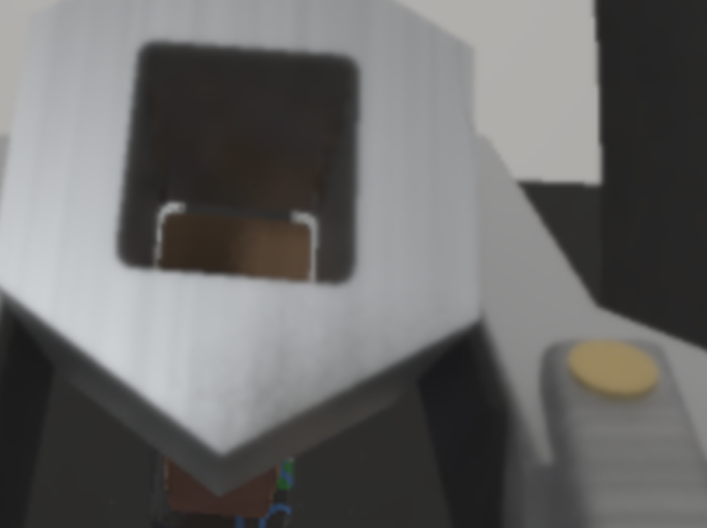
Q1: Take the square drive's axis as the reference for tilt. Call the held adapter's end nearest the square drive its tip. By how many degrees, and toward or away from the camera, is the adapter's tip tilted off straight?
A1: 5 degrees, away from the camera.
